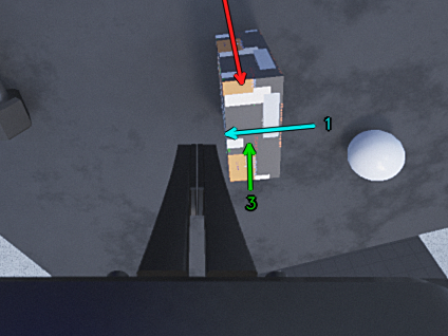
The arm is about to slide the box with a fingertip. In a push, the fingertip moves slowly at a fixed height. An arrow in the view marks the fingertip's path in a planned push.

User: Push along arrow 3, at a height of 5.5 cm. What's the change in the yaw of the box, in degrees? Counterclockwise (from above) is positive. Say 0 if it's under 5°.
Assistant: 0
